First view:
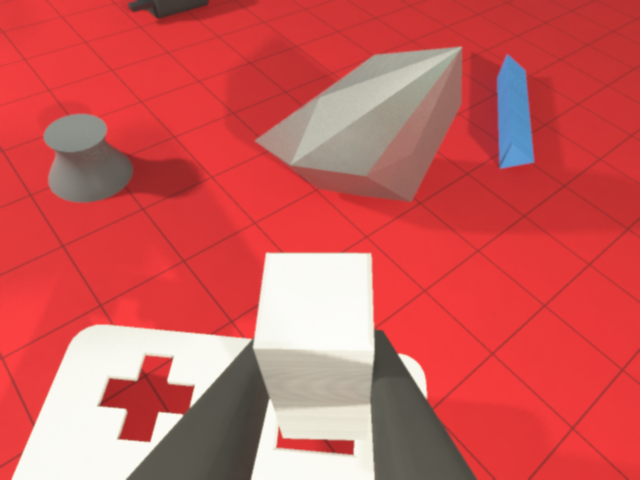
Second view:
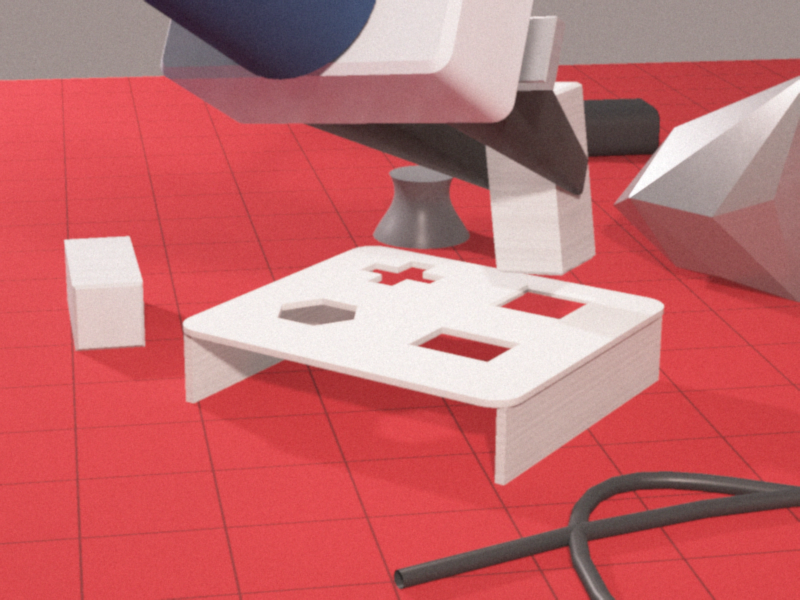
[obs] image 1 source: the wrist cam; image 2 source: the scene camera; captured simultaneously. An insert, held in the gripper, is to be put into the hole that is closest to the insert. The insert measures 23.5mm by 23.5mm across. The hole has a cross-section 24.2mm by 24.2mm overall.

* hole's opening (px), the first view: [318, 411]
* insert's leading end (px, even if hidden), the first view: [326, 399]
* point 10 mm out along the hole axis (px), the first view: [320, 399]
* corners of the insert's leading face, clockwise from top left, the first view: [293, 365], [361, 366], [362, 437], [287, 435]
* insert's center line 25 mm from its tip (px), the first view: [322, 363]
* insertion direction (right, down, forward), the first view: [-0.08, 0.63, 0.78]
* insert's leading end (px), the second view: [546, 265]
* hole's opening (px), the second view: [543, 301]
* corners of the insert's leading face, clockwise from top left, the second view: [502, 272], [532, 256], [591, 258], [561, 275]
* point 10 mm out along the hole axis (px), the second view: [544, 272]
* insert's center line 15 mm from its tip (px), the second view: [542, 220]
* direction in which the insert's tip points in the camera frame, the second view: [0.10, 0.96, 0.24]
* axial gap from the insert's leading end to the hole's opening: 13 mm
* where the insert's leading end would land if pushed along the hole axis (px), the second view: [545, 303]
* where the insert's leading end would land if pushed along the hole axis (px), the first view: [322, 414]
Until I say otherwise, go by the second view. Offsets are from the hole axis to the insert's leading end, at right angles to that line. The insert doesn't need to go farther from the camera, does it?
Yes, it does.
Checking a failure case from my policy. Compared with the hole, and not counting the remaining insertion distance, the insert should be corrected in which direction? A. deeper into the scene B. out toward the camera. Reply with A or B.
A
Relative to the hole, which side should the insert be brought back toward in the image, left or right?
Left
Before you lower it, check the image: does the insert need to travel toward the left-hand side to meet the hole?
Yes
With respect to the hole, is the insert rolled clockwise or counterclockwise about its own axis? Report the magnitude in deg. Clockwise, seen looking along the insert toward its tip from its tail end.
1 degree counterclockwise
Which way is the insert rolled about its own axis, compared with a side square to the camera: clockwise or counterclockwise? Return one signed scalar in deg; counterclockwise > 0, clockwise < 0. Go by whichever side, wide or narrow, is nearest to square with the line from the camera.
-28
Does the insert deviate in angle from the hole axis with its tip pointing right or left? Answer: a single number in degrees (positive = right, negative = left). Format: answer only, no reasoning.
+7
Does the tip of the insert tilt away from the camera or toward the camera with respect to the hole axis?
toward
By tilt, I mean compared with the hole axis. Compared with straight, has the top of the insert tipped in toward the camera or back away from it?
It has tipped 3 degrees back away from the camera.
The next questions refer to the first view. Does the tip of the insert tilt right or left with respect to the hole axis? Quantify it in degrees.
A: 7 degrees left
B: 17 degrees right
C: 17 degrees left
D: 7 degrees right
D
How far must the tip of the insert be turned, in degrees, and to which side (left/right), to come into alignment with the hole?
7 degrees, left
